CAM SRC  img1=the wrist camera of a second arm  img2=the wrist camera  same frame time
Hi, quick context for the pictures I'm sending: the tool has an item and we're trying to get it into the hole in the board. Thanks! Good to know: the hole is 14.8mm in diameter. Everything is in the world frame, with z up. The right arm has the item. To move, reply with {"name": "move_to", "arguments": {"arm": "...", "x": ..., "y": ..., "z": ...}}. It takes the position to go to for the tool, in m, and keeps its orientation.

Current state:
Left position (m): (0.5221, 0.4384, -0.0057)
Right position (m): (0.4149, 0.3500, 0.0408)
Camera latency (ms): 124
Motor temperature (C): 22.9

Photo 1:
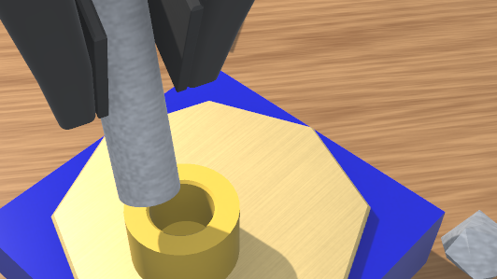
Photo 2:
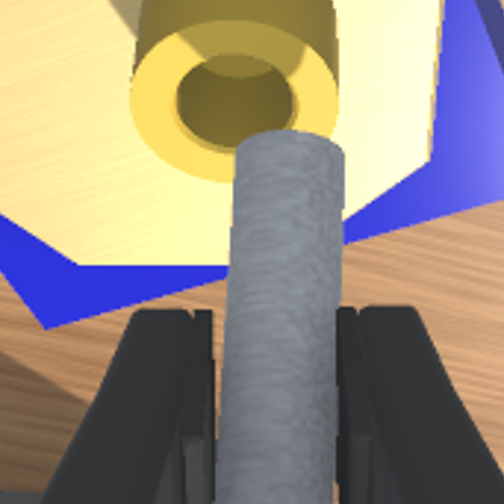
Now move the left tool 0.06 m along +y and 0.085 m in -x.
{"name": "move_to", "arguments": {"arm": "left", "x": 0.4371, "y": 0.4984, "z": -0.0057}}
